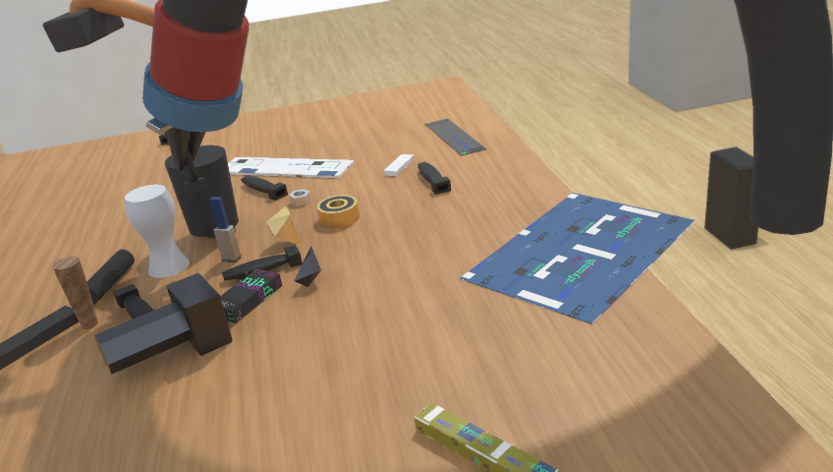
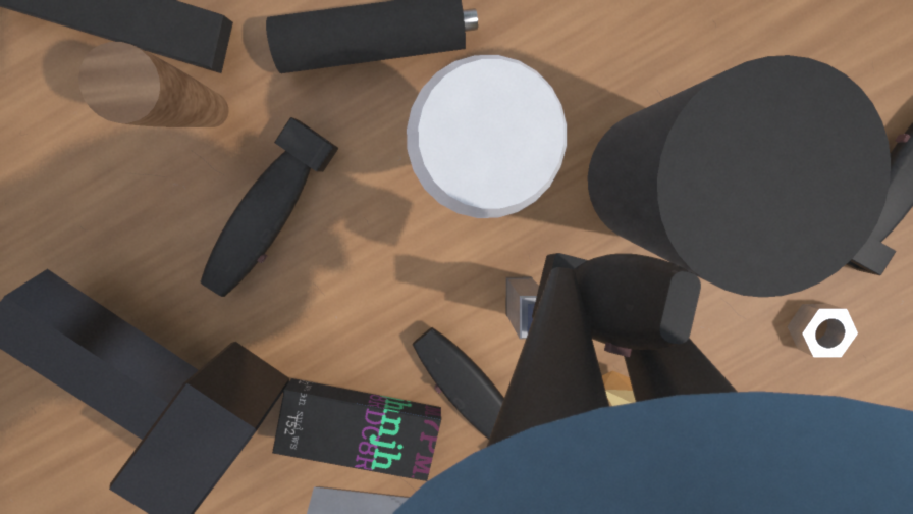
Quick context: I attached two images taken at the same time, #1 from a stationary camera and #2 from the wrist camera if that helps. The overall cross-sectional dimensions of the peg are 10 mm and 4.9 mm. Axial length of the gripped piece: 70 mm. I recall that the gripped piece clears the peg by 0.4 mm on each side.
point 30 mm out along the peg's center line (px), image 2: [583, 385]
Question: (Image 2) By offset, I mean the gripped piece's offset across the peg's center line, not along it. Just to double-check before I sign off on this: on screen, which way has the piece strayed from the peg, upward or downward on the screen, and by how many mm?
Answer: Upward, 16.5 mm
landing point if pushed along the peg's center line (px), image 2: [557, 287]
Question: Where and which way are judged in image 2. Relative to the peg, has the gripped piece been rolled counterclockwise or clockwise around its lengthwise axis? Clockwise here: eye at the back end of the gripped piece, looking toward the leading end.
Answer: clockwise
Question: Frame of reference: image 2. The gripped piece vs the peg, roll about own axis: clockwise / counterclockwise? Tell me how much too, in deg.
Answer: clockwise, 15°
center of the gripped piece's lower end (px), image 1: [198, 191]
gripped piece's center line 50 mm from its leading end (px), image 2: [629, 300]
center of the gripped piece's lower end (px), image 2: [561, 291]
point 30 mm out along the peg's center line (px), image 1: [206, 166]
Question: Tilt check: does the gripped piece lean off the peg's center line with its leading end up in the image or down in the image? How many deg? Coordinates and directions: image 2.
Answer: down, 10°
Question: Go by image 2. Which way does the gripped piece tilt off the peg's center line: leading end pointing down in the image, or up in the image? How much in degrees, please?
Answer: down, 10°
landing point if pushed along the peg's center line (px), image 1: [199, 196]
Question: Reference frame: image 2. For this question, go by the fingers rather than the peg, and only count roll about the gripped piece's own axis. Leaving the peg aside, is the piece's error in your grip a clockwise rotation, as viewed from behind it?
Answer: Yes
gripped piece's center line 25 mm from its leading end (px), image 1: [187, 166]
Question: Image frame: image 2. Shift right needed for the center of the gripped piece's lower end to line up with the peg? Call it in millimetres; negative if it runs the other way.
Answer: -0.4
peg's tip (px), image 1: [215, 197]
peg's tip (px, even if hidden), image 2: [554, 345]
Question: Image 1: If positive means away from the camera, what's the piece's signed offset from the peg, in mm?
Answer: +10.3 mm
